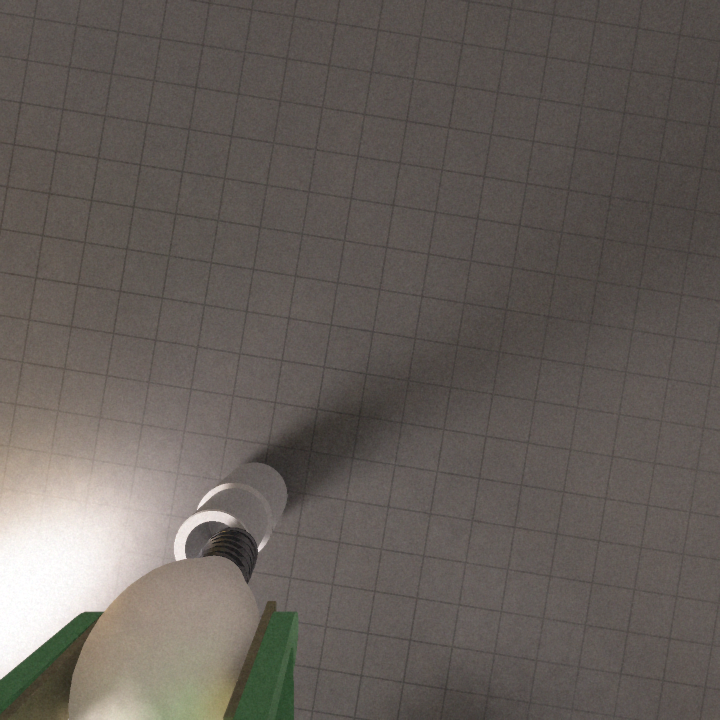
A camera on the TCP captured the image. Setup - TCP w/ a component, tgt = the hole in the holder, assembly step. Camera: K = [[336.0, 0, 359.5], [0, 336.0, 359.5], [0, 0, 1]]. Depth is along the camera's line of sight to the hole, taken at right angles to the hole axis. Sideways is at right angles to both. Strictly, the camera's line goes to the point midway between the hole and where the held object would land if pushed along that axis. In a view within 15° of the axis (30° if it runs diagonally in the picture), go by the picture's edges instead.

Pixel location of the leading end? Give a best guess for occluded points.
(232, 552)

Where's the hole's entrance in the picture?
(212, 548)

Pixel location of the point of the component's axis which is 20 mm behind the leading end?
(208, 595)

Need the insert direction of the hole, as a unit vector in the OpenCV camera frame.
[0.00, 0.00, 1.00]

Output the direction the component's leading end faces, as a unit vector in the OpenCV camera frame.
[-0.07, 0.02, 1.00]

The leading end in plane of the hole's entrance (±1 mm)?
yes

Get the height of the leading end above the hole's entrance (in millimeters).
0.7 mm

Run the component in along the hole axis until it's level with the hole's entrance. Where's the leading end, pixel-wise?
(232, 551)

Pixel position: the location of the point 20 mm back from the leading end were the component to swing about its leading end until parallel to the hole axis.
(202, 597)

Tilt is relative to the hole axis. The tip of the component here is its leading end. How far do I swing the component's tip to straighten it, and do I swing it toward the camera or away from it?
3°, toward the camera

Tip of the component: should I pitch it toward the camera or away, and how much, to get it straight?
Toward, 3°

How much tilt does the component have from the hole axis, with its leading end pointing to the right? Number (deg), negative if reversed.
-3

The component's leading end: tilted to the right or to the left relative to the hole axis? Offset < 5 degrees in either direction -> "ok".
ok

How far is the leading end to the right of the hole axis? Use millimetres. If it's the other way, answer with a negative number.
5.6

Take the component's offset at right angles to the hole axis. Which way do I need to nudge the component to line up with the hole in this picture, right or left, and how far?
Left, 5.6 mm

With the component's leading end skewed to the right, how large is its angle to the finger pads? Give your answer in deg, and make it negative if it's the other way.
-4
